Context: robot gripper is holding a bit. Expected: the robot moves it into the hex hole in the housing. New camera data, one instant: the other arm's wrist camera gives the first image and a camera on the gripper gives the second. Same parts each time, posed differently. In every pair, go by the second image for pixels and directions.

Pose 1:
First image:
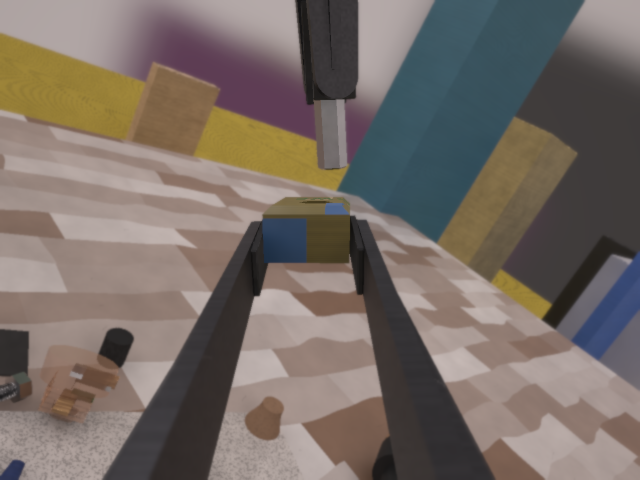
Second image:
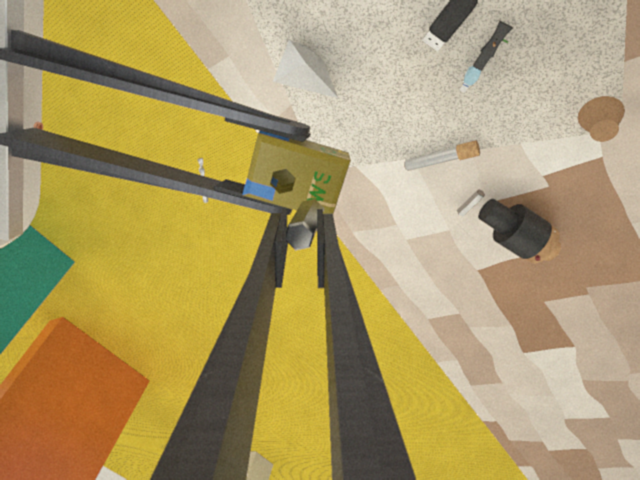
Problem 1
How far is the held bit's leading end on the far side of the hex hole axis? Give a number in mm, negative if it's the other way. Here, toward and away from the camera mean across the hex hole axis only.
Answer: +6.2
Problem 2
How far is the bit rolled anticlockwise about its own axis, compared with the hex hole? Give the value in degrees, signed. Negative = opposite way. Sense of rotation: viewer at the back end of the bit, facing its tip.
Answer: +1
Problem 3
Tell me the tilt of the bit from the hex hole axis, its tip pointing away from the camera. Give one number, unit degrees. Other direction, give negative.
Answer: +4
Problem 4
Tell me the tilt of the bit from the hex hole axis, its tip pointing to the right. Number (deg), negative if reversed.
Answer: +7
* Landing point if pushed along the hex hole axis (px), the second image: x=312, y=202

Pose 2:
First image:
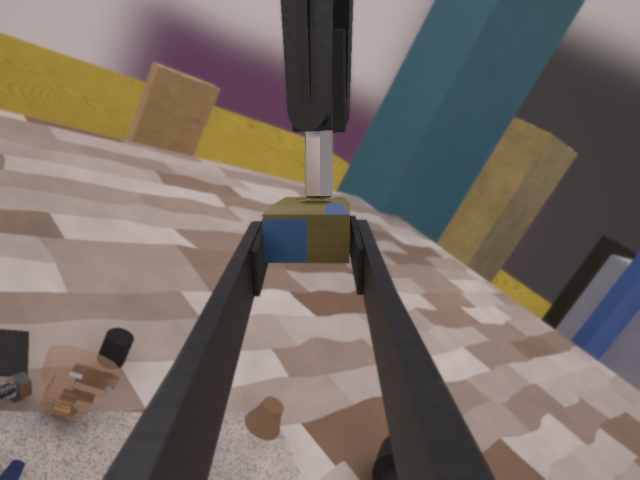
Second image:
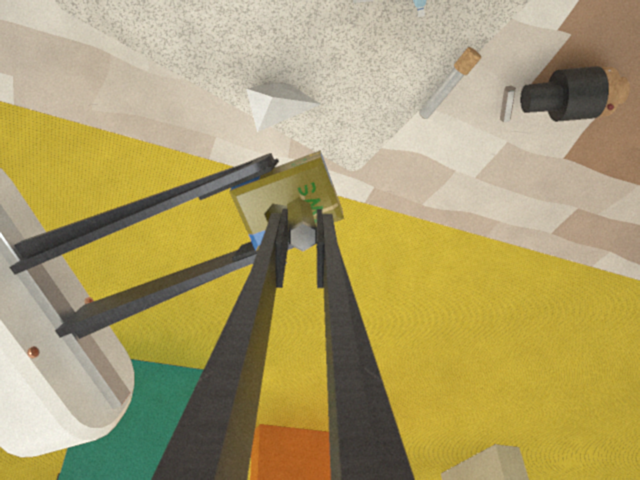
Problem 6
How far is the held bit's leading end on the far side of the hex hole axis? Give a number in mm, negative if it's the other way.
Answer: -3.7
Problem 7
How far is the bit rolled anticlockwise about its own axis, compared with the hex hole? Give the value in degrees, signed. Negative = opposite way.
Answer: -21
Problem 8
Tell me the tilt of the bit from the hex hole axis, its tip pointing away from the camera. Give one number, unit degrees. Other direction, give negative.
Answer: +2
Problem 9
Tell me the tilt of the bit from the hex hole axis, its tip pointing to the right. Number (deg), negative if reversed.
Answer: -4
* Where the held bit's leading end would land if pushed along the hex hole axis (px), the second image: x=298, y=209

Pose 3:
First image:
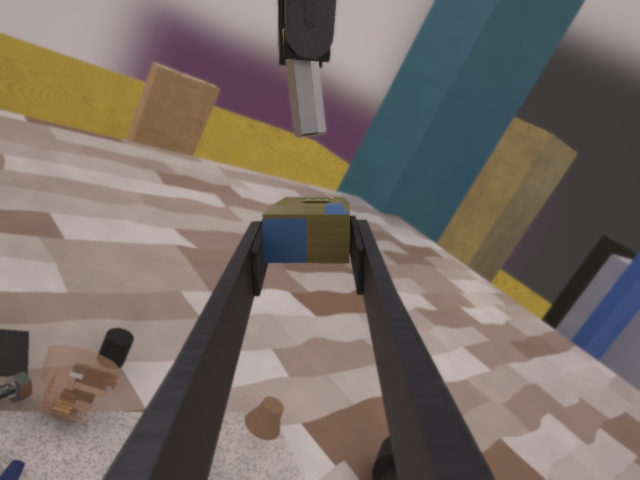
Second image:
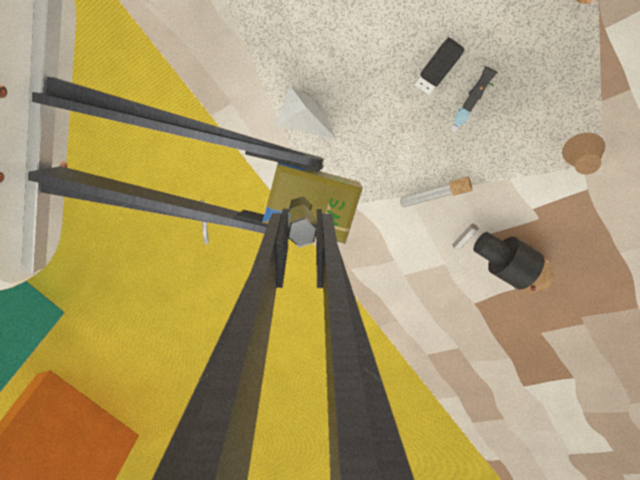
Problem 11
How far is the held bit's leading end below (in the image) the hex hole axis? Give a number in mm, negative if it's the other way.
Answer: -1.5
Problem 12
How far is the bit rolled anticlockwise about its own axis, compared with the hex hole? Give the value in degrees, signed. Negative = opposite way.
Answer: +4
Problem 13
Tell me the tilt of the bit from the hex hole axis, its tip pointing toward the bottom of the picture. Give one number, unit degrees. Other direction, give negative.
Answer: +6
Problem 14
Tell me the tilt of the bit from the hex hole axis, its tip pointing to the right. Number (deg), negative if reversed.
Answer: -2
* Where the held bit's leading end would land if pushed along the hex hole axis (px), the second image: x=301, y=204

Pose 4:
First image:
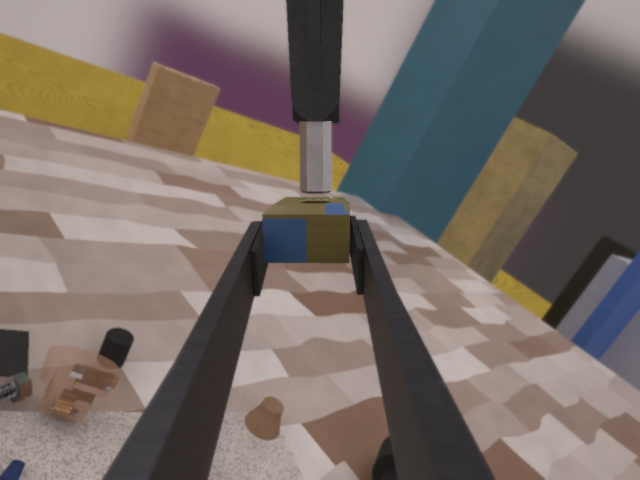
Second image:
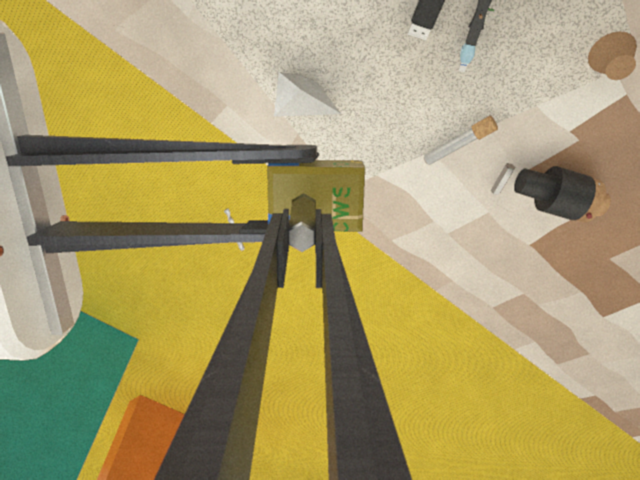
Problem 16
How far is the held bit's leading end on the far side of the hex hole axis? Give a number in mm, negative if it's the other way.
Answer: 0.0
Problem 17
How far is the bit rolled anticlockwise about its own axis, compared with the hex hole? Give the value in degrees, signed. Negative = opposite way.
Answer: 0
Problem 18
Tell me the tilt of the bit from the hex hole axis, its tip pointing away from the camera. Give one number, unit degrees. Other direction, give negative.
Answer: 0
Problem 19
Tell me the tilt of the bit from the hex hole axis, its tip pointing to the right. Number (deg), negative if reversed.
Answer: 0
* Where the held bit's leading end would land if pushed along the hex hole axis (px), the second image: x=303, y=206
